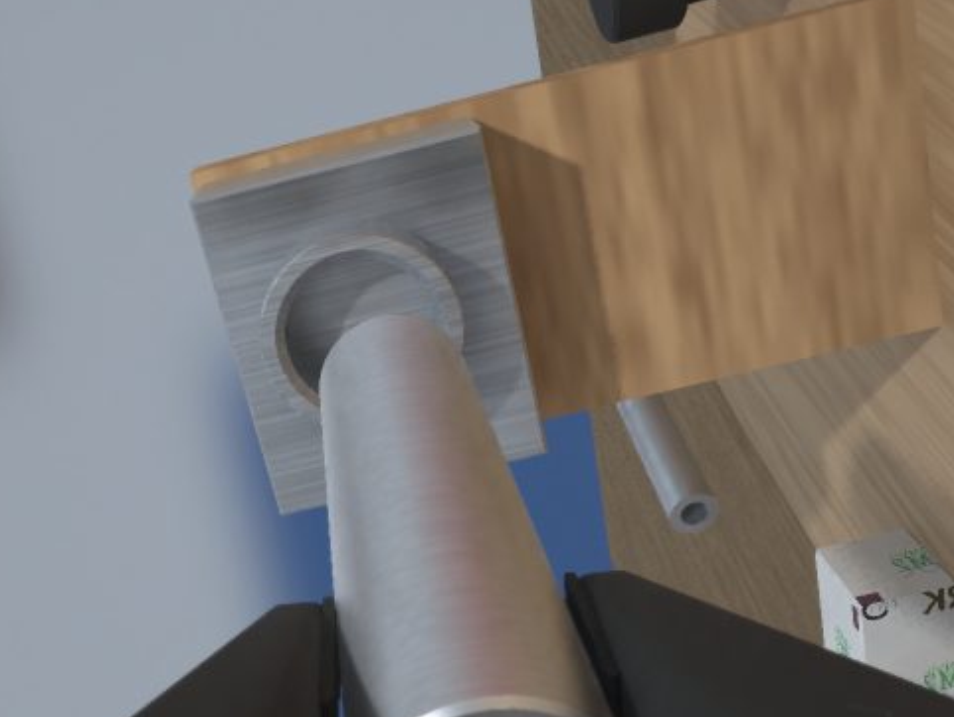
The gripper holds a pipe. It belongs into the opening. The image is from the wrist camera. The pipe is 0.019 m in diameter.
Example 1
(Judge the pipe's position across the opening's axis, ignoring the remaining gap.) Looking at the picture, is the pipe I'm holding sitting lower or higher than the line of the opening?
higher
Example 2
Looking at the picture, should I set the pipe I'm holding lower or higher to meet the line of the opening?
lower
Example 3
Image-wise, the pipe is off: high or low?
High
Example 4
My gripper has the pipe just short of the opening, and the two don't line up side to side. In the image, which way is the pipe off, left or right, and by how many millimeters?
Right, 3.5 mm
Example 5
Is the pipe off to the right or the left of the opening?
It's off to the right.
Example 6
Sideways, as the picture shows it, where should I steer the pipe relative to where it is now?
Further left
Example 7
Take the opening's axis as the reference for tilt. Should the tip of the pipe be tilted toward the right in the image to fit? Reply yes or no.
yes
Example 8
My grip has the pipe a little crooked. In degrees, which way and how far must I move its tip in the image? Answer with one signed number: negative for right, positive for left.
-2°
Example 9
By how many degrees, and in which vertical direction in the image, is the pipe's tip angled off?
4° up
